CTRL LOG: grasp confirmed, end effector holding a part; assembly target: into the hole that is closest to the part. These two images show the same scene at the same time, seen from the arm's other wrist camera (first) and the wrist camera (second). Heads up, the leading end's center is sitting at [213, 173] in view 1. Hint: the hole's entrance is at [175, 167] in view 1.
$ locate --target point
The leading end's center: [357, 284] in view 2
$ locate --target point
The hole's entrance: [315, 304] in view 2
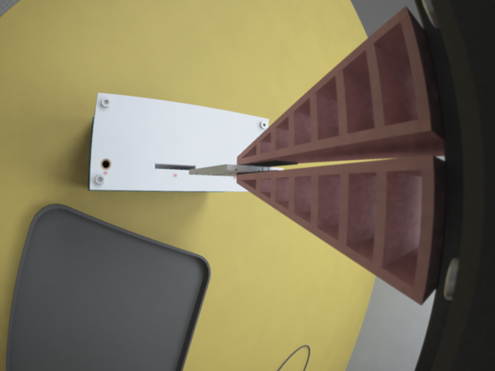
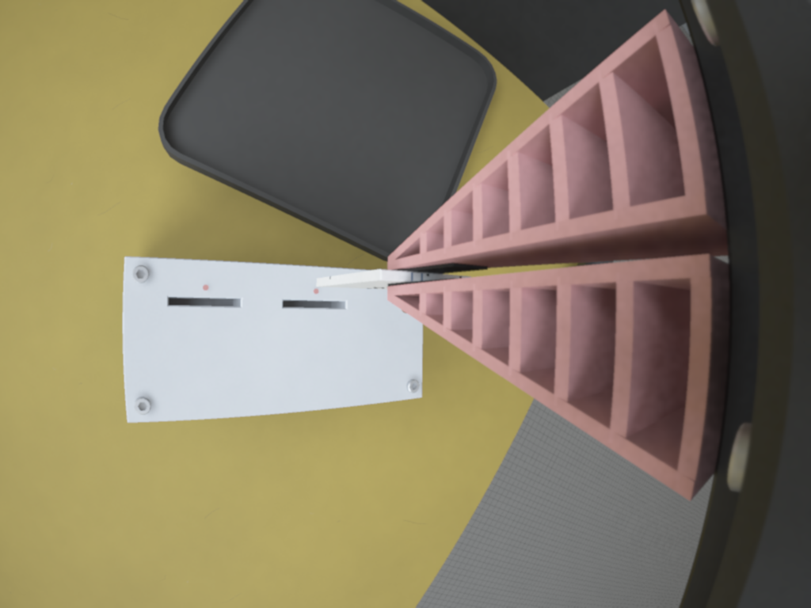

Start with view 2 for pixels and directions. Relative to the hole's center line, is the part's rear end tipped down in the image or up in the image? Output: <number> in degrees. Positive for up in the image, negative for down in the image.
0

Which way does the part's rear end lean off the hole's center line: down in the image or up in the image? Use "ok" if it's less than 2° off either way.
ok

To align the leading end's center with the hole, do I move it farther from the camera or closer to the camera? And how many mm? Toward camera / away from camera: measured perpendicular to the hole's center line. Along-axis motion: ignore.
farther, 4 mm

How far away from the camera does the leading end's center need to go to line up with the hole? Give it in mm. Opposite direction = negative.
+4

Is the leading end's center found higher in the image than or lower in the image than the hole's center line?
higher

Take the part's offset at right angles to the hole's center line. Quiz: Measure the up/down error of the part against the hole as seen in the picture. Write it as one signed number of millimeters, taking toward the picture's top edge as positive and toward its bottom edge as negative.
+5 mm

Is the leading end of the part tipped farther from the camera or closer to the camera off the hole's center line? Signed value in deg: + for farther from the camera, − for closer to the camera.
+1

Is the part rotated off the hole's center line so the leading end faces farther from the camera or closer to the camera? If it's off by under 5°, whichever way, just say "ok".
ok
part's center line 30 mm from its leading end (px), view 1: [254, 169]
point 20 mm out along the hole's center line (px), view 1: [188, 164]
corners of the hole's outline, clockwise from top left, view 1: [154, 163], [195, 166], [195, 170], [154, 168]
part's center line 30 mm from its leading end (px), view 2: [424, 278]
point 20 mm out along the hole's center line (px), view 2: [340, 303]
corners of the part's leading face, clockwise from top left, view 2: [316, 278], [394, 282], [394, 289], [316, 286]
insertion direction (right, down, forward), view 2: [-0.58, 0.01, 0.82]
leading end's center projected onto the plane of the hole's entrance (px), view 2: [303, 290]
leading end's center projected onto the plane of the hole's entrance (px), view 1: [183, 175]
